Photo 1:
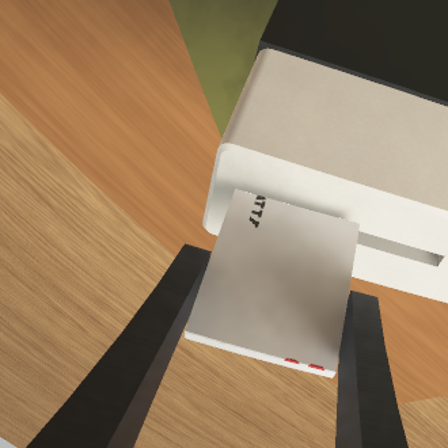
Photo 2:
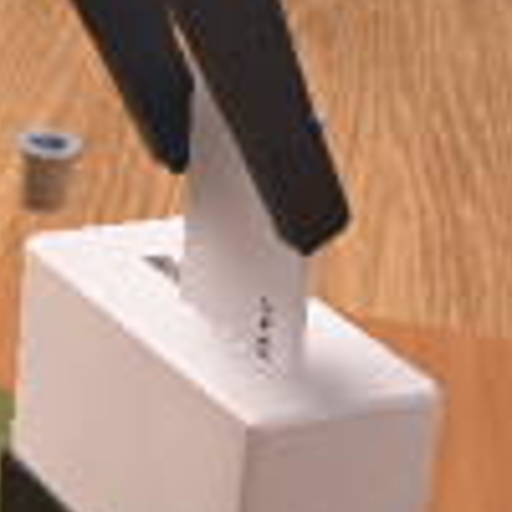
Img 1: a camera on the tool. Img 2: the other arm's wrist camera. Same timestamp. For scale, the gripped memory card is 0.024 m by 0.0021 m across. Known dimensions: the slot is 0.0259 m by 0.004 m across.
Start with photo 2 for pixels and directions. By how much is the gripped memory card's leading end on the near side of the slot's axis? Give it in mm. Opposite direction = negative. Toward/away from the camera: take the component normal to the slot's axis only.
19
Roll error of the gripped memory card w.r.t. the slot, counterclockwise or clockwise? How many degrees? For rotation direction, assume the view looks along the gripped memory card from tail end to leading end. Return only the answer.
counterclockwise, 2°
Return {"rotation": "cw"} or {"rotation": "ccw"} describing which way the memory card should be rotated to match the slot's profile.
{"rotation": "cw"}
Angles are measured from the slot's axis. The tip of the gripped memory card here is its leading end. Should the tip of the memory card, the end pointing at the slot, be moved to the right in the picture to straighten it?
No
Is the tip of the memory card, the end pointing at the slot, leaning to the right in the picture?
Yes
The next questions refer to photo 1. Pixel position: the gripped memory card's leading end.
[296, 209]
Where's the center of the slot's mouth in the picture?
[381, 244]
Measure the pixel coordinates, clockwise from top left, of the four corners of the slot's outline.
[321, 219], [445, 256], [437, 267], [316, 231]
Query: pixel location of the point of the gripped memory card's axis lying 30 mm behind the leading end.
[261, 345]
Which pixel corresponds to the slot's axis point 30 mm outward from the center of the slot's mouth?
[362, 378]
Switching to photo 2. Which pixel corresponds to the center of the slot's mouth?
[202, 292]
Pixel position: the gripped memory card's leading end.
[238, 334]
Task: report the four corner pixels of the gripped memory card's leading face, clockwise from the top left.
[178, 299], [193, 296], [302, 372], [287, 375]
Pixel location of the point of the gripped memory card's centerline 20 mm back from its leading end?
[251, 180]
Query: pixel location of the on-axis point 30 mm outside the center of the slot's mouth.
[225, 70]
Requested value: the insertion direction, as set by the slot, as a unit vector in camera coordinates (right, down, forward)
[-0.12, 0.92, 0.38]
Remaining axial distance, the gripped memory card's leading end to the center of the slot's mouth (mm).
3 mm
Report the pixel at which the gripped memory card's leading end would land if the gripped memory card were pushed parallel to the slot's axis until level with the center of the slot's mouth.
[236, 355]
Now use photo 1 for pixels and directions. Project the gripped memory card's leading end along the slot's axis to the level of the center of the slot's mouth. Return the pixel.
[299, 198]
